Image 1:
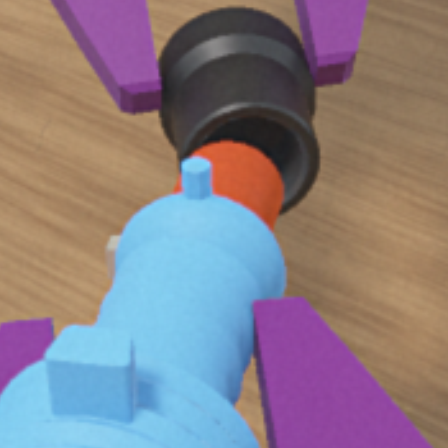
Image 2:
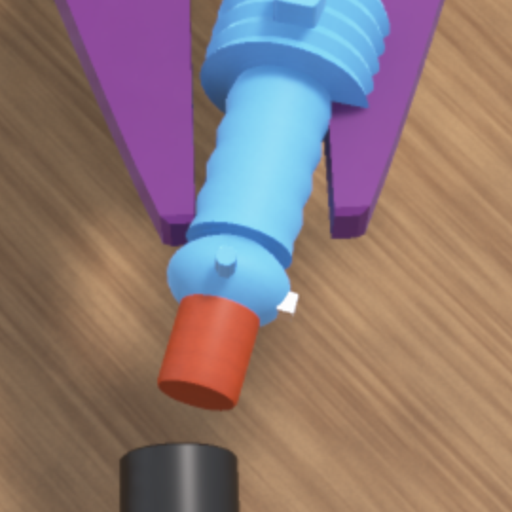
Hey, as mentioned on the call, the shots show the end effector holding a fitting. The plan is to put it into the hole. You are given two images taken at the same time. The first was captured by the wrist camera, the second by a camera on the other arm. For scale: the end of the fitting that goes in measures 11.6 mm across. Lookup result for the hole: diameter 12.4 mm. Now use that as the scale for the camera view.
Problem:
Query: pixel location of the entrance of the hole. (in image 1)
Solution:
(249, 166)
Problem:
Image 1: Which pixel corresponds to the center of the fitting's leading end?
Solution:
(232, 185)
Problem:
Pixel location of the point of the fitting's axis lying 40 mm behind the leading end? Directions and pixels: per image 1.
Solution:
(146, 411)
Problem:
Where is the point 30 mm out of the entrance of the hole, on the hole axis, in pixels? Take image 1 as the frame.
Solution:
(281, 319)
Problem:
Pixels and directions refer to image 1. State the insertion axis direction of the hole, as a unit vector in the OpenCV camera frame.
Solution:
[-0.01, -0.56, 0.83]
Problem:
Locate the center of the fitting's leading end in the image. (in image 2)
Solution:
(196, 395)
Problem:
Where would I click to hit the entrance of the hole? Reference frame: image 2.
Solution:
(178, 458)
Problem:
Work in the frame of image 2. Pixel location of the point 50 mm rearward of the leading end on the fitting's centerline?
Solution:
(287, 79)
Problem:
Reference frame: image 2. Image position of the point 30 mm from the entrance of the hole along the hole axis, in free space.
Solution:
(174, 258)
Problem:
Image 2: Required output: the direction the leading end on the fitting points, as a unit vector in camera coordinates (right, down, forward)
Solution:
[-0.28, 0.94, -0.20]
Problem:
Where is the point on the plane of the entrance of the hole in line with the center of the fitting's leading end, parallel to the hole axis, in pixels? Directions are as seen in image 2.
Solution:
(197, 452)
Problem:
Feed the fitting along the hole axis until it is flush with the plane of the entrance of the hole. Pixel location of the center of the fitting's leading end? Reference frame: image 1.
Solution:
(225, 148)
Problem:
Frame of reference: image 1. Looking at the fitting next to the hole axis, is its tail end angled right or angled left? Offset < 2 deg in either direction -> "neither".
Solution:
Left
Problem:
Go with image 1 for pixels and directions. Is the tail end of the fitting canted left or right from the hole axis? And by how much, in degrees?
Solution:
Left, 17 deg
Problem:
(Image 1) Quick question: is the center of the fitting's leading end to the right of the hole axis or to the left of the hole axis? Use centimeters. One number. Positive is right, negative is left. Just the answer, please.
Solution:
-0.2
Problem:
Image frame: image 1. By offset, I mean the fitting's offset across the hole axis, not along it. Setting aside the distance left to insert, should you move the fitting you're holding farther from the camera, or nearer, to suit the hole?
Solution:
Farther
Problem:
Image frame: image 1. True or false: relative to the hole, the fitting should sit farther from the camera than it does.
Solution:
True
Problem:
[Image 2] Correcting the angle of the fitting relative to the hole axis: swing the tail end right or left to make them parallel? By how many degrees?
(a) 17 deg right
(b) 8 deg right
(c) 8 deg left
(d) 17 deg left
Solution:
d
